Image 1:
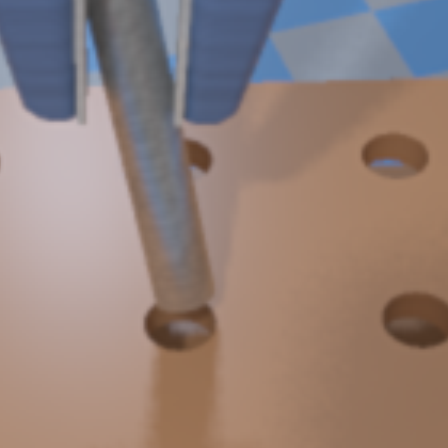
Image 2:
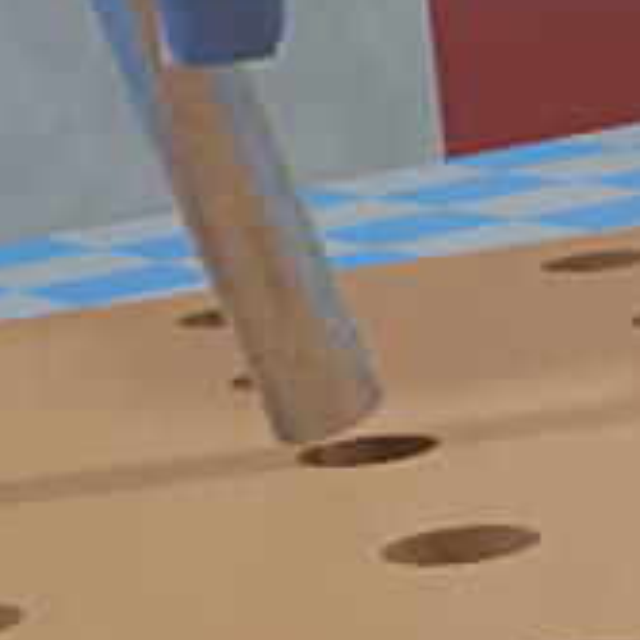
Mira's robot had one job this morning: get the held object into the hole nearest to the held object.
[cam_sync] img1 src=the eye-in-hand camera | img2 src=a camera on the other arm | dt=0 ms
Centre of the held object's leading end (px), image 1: (185, 295)
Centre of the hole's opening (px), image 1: (180, 322)
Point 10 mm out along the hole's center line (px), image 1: (179, 257)
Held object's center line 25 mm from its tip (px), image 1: (135, 68)
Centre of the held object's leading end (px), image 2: (328, 413)
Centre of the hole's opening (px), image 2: (367, 450)
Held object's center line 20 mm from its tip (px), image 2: (197, 97)
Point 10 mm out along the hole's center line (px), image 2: (346, 274)
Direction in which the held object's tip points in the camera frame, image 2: [0.38, 0.83, 0.42]
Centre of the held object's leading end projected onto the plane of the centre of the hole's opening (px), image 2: (333, 453)
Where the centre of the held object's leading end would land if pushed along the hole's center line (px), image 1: (185, 310)
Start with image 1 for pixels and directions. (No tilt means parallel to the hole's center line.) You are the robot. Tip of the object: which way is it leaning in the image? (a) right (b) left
a
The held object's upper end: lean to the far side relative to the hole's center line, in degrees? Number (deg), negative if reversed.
+16
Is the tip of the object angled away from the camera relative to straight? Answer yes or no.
no
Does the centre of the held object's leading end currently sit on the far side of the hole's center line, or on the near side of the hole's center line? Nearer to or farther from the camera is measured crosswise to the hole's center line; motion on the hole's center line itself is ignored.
Far side
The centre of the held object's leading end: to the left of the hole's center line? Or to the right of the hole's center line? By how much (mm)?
Right, 0.6 mm
